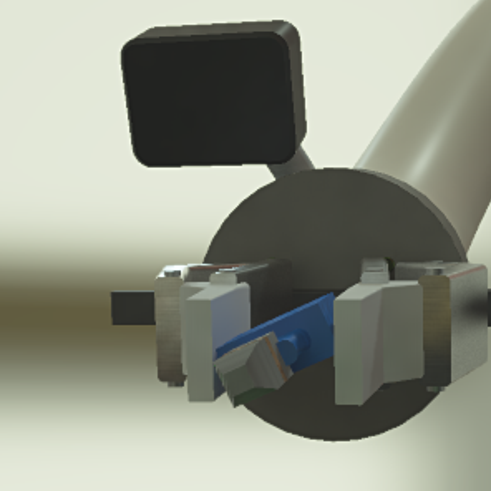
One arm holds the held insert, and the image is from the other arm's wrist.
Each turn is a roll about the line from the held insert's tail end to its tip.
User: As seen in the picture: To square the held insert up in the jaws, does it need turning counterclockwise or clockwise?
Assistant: clockwise
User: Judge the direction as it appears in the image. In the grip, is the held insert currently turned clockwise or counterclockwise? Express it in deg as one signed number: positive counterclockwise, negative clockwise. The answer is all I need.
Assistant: 24
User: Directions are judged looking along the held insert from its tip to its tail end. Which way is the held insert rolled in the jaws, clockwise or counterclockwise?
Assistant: counterclockwise
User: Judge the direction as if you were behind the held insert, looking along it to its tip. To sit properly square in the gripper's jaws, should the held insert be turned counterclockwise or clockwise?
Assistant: counterclockwise
